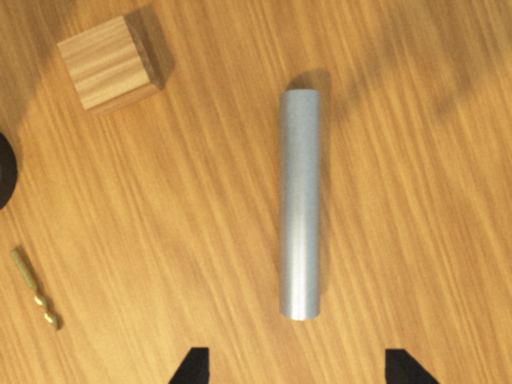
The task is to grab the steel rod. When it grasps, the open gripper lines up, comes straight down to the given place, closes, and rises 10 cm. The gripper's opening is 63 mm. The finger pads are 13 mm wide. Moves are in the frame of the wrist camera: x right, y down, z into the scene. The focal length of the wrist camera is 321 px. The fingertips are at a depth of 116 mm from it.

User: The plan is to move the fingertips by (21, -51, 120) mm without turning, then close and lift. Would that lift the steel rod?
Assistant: No

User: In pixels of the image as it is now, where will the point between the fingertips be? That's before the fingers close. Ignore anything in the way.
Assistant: (304, 206)

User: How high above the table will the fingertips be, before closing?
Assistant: 31 mm

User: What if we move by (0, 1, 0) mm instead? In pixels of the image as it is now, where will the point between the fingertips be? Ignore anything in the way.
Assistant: (296, 364)
